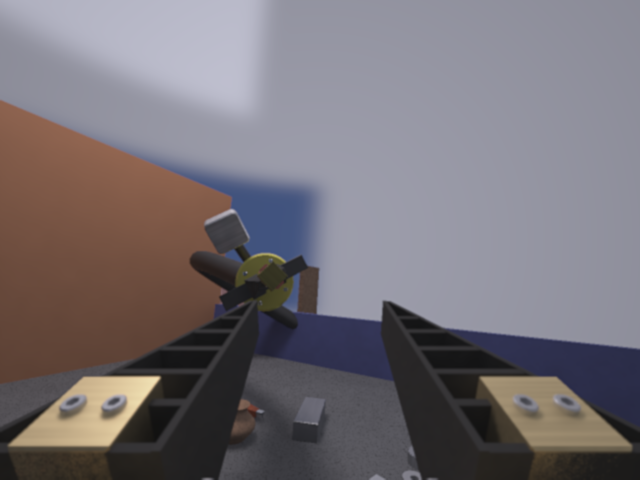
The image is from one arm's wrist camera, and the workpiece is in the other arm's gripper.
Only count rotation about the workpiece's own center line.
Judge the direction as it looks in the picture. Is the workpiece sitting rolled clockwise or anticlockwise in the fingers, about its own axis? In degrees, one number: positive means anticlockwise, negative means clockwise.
16

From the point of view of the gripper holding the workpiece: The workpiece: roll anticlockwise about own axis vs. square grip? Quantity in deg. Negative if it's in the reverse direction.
-16

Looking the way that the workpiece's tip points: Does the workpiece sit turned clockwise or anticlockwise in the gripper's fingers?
Clockwise

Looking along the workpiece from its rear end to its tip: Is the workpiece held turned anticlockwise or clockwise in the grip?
Clockwise
